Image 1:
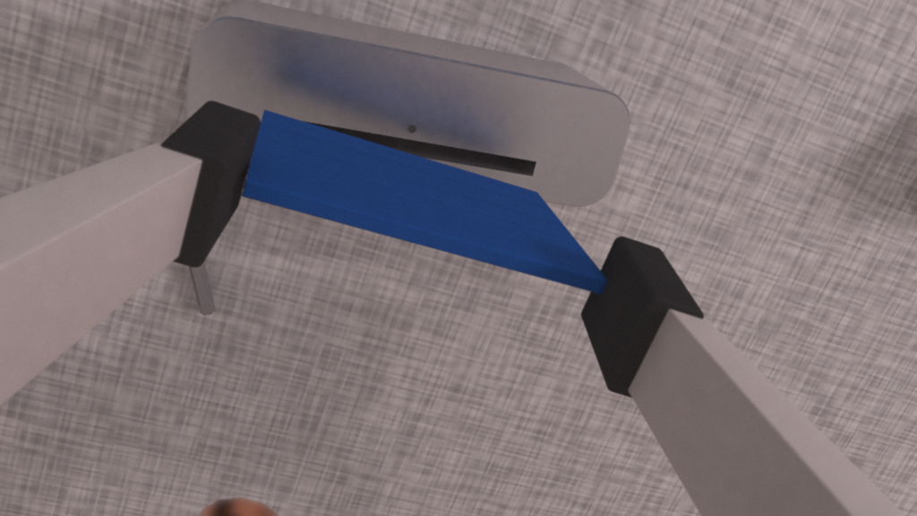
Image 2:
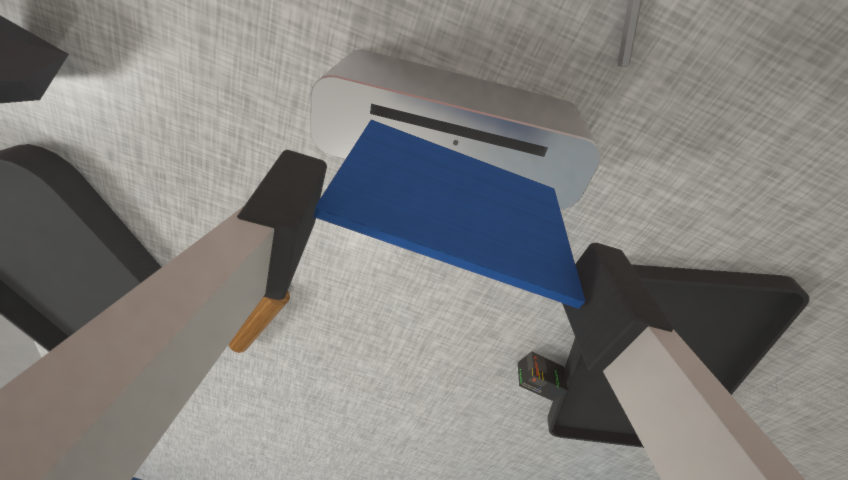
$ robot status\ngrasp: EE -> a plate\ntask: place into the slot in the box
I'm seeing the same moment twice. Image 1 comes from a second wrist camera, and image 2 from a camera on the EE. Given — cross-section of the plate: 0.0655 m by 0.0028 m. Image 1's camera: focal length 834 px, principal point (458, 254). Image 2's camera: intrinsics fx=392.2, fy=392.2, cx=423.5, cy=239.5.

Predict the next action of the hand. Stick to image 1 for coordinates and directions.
Twist the plate 7° counterclockwise, as seen from its rear end. Shift the plate 0.002 m right and 0.003 m farther from the camera. Then push it straight in.
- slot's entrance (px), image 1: (408, 147)
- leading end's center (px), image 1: (404, 158)
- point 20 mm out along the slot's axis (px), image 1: (417, 169)
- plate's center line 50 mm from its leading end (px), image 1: (433, 234)
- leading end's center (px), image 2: (463, 158)
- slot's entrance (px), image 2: (458, 130)
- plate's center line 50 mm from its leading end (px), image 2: (453, 251)
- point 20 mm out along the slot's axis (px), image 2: (455, 154)
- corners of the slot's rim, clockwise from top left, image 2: (371, 103), (548, 147), (544, 157), (369, 113)
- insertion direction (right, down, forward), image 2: [0.13, -0.60, 0.79]
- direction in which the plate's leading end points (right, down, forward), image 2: [0.13, -0.60, 0.79]
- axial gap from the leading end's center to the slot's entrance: 0.018 m
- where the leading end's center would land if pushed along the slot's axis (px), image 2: (465, 136)
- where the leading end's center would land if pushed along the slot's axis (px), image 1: (397, 138)
